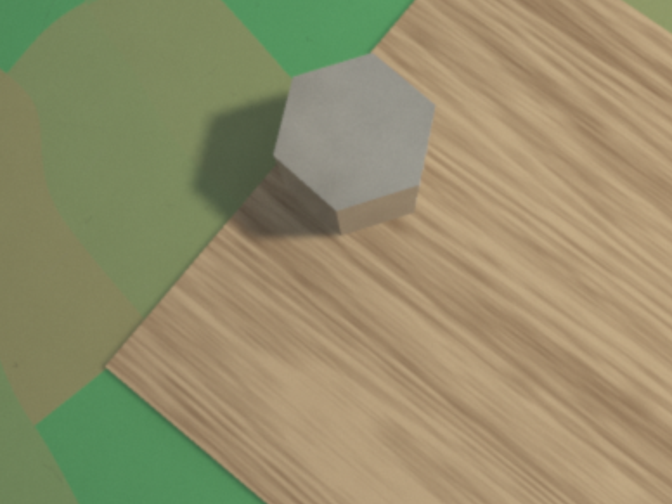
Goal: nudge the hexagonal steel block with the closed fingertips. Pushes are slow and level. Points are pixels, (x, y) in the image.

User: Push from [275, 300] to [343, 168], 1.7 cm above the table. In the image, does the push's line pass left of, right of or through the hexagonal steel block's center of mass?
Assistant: Through it

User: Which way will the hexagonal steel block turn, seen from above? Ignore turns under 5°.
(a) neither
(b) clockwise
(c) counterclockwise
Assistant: a
